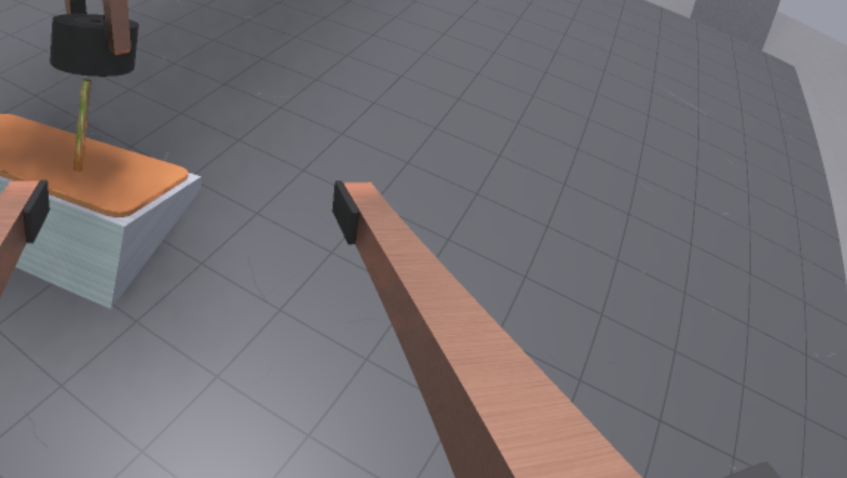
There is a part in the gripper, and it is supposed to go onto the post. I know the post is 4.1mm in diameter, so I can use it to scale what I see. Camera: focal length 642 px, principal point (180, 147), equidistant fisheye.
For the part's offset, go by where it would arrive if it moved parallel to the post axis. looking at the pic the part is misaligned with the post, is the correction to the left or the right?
to the left
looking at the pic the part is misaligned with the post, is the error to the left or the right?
to the right
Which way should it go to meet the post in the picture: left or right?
Left
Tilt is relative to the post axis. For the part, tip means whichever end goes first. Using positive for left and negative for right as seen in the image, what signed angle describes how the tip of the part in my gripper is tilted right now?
-2°
